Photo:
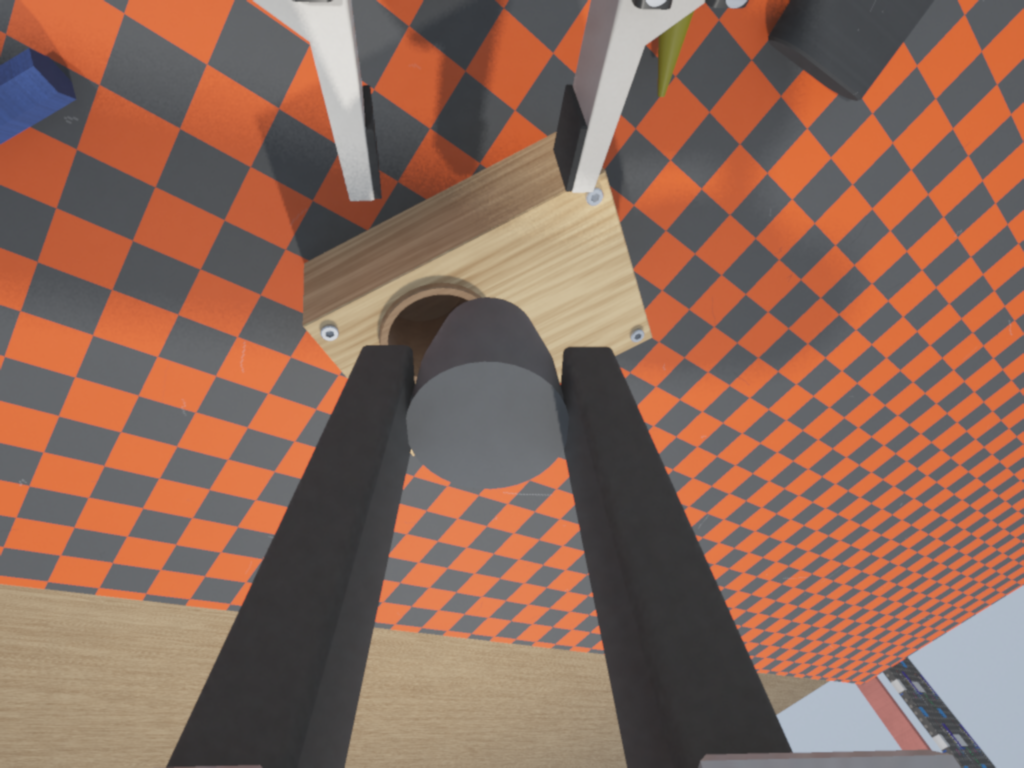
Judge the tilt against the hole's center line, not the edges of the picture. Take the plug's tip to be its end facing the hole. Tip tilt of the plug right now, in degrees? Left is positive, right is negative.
-12°
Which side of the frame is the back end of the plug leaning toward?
Left
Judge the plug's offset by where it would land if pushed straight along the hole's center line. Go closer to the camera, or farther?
Farther.
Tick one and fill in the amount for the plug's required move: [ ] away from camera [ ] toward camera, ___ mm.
Away from camera, 17.7 mm
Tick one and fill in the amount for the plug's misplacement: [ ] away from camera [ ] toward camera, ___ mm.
Toward camera, 17.7 mm
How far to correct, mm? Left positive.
13.0 mm
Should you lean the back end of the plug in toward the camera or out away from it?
away
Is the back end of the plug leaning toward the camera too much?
Yes
